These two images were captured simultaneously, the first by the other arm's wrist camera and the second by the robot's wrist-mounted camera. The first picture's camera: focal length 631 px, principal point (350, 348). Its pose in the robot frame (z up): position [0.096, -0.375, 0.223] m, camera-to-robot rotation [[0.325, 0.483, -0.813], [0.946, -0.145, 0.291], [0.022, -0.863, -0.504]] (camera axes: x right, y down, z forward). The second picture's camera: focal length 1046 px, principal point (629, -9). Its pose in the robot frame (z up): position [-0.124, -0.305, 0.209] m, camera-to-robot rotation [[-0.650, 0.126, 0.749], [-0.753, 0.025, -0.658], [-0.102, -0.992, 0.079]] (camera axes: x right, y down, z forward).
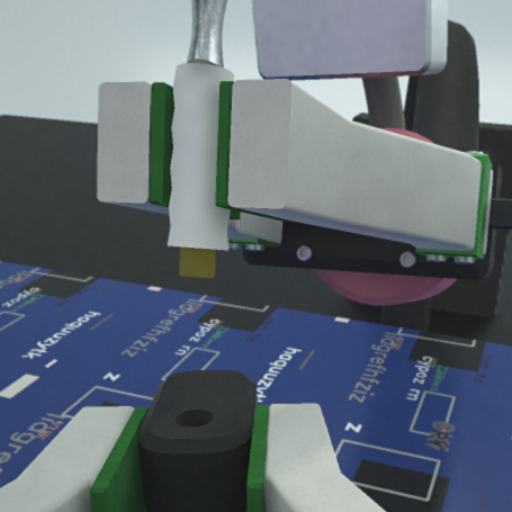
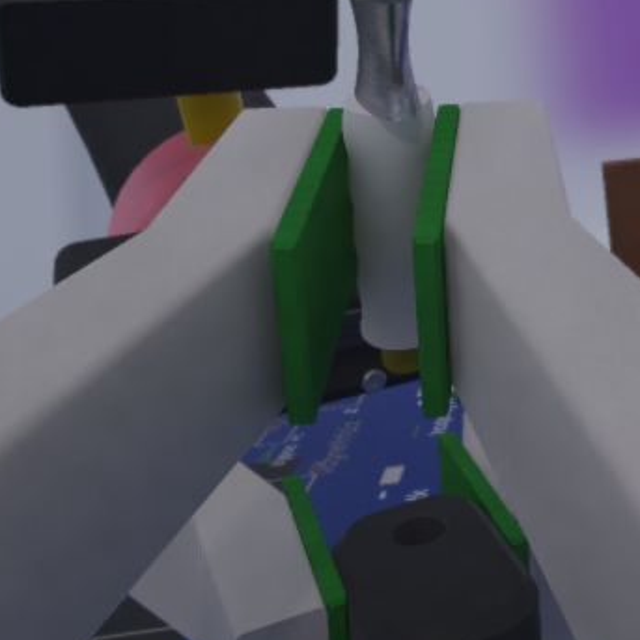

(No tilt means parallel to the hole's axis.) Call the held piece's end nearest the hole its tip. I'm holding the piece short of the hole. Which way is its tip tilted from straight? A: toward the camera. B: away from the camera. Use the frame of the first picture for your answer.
A
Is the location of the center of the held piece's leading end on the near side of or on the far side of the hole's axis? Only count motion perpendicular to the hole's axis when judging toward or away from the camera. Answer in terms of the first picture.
Far side
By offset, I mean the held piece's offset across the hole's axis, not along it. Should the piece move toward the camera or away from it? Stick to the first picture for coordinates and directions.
toward
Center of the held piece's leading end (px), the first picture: (197, 276)
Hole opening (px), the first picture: (194, 417)
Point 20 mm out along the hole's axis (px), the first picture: (186, 311)
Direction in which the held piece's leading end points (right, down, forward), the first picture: [-0.08, 0.99, 0.14]
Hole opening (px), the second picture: (419, 529)
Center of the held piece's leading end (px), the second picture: (408, 358)
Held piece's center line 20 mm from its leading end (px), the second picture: (396, 209)
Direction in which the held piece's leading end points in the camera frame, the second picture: [0.01, 0.96, 0.30]
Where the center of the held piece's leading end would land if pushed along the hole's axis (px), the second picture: (422, 555)
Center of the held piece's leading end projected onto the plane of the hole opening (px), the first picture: (205, 402)
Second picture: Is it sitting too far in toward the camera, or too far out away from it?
Too far in toward the camera
